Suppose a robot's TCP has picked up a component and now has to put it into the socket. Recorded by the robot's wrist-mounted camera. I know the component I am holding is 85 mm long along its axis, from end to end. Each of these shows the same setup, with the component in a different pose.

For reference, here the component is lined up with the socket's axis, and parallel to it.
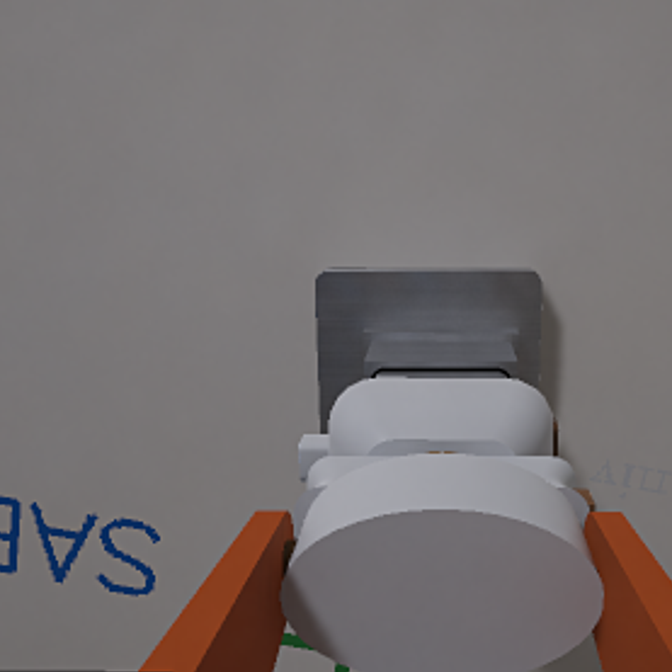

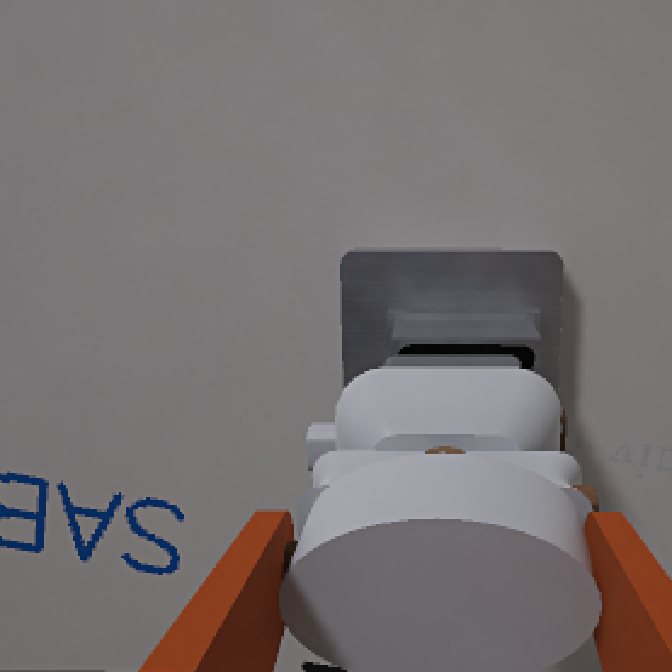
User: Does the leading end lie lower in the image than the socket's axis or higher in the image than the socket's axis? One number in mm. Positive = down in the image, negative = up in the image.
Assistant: 0.0
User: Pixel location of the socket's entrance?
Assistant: (465, 387)
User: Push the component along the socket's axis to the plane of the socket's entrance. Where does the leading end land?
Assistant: (452, 387)
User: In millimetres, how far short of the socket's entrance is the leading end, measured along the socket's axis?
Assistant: Unclear from nearly end-on: probably 0 to 11 mm. A side view would help.

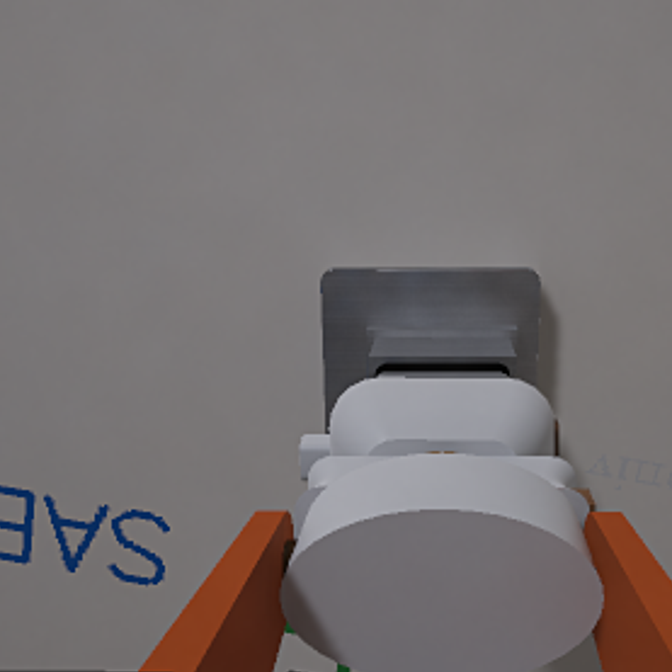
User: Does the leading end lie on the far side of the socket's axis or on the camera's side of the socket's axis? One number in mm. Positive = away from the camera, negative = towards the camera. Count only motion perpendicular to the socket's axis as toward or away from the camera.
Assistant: -0.6
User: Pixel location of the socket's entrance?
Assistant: (442, 403)
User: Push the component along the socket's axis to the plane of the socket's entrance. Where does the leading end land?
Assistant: (442, 401)
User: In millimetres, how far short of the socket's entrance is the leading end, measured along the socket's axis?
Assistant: 7.6 mm

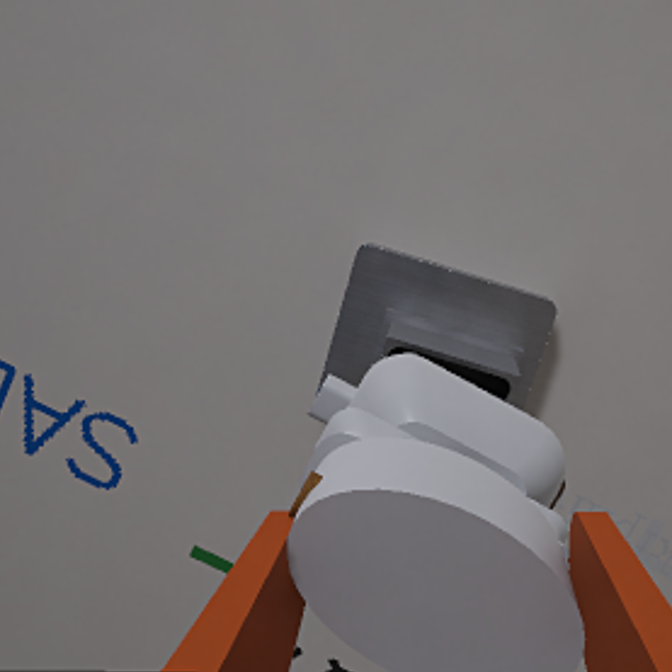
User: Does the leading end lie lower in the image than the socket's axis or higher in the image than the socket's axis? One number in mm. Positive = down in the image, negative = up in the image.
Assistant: -1.9
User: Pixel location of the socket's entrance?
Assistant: (440, 399)
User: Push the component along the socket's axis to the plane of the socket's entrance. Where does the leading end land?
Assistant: (443, 391)
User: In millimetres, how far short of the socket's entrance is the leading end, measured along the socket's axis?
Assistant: 18.0 mm

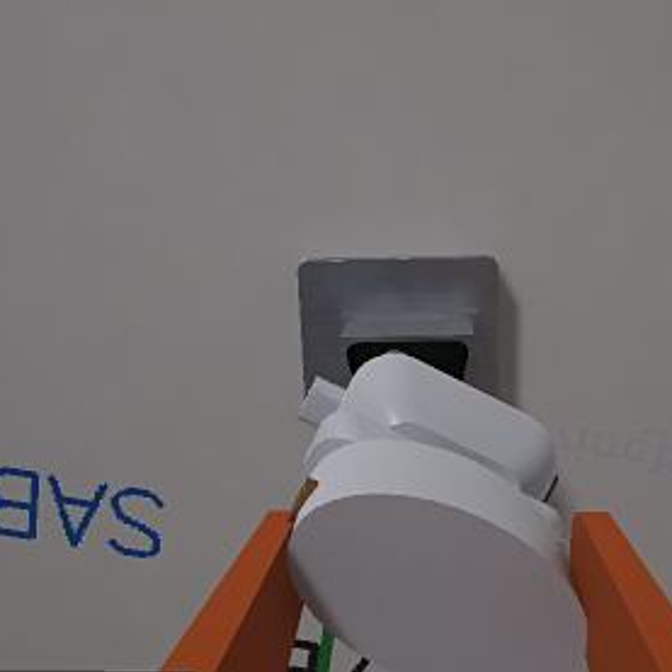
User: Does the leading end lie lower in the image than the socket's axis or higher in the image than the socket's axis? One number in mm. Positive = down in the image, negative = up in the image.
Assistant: 0.0
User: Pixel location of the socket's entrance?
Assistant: (408, 379)
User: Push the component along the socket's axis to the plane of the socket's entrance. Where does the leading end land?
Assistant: (432, 379)
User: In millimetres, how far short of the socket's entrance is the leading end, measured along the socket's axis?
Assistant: Unclear from nearly end-on: probably 12 to 34 mm. A side view would help.

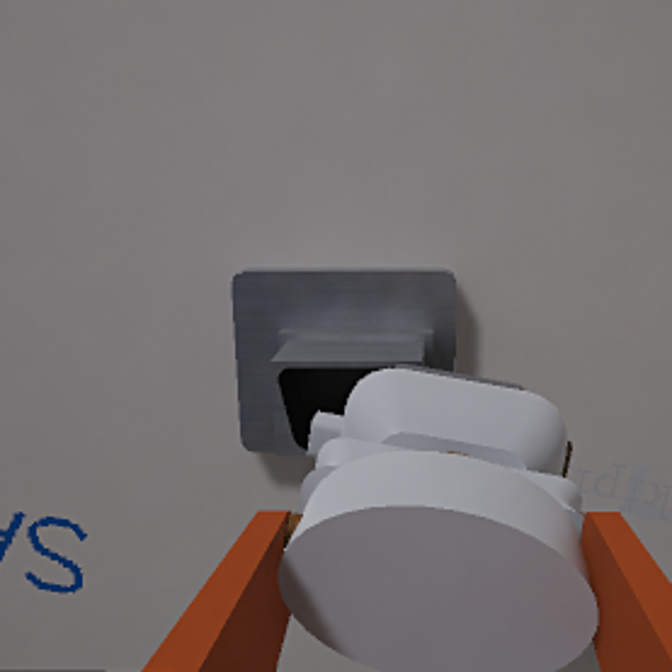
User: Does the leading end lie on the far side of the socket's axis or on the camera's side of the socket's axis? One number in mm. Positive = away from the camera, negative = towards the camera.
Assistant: -3.7
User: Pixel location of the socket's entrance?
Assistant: (347, 409)
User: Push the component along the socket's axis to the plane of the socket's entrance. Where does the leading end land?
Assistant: (453, 408)
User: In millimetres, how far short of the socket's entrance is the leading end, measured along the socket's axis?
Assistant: 2.2 mm

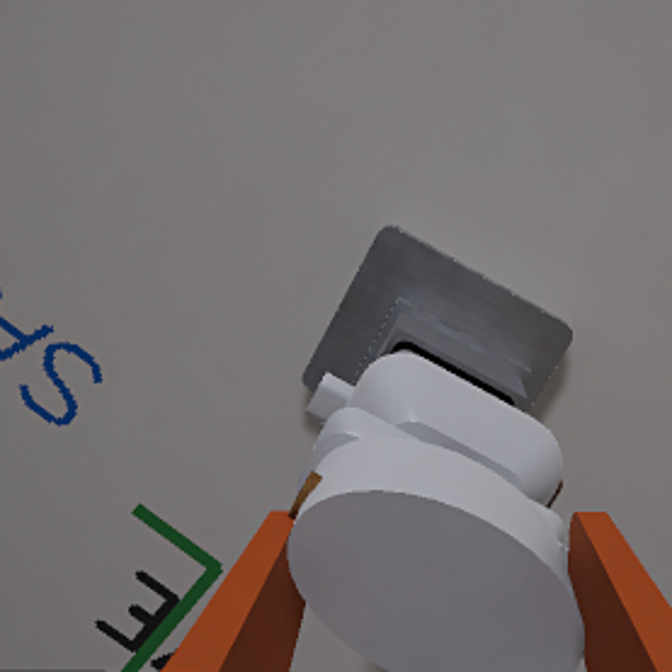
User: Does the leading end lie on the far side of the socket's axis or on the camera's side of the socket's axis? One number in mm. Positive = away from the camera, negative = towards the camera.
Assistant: 0.1
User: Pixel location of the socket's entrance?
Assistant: (438, 405)
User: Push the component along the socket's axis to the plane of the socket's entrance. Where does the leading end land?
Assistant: (439, 405)
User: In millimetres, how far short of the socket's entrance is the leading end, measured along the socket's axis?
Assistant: 4.3 mm

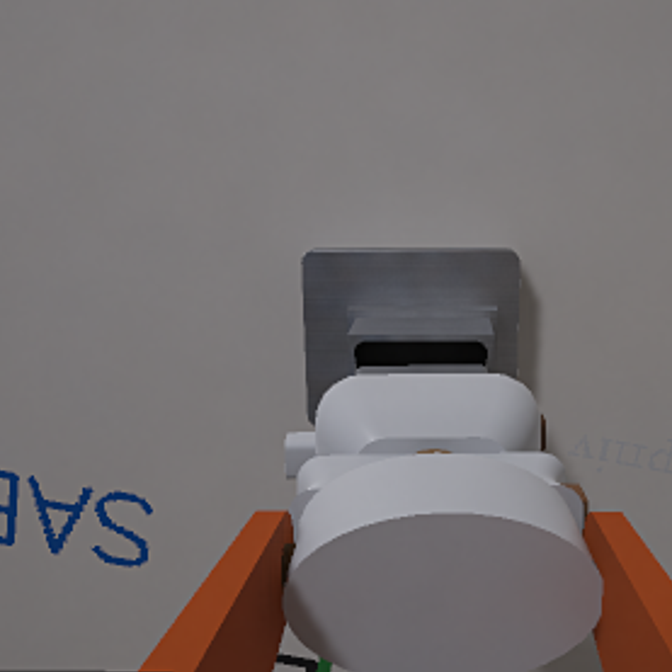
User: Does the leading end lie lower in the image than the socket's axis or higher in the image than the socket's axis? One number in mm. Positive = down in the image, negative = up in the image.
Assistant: 2.3
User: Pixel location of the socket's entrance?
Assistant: (420, 382)
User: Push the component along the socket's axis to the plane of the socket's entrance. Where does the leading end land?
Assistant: (422, 391)
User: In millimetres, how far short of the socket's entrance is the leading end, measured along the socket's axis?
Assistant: Unclear from nearly end-on: probably 0 to 16 mm. A side view would help.
